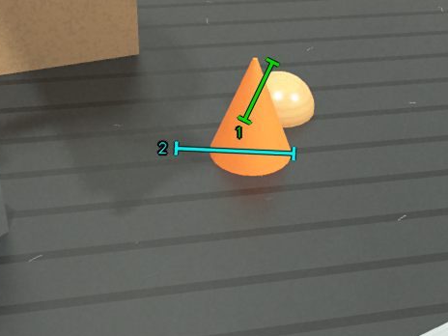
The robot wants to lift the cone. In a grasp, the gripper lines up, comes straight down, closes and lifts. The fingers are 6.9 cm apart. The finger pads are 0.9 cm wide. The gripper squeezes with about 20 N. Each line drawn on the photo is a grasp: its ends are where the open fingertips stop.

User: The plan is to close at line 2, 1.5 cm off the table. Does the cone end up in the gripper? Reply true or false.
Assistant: false
